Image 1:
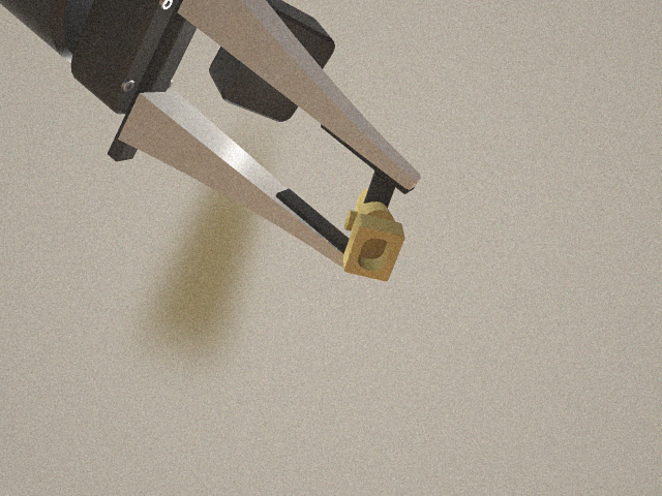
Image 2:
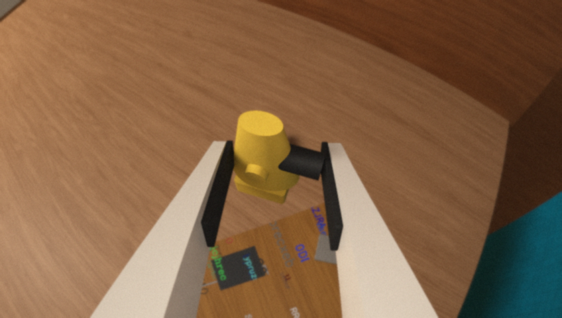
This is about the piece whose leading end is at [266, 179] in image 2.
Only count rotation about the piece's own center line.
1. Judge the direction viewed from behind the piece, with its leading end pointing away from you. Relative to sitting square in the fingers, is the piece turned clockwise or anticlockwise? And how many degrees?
Clockwise, 16.1°
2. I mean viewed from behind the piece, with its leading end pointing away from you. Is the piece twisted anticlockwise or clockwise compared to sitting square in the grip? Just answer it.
Clockwise
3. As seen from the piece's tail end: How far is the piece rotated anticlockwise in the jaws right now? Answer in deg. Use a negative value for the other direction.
-16.1
